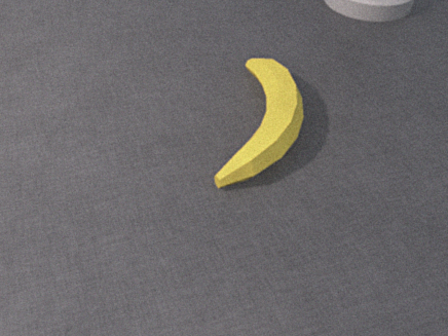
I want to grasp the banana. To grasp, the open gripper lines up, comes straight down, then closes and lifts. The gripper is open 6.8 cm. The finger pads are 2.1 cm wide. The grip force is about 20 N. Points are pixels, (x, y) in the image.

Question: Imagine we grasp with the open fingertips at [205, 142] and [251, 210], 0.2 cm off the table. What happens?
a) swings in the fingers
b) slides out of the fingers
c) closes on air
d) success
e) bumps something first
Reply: d
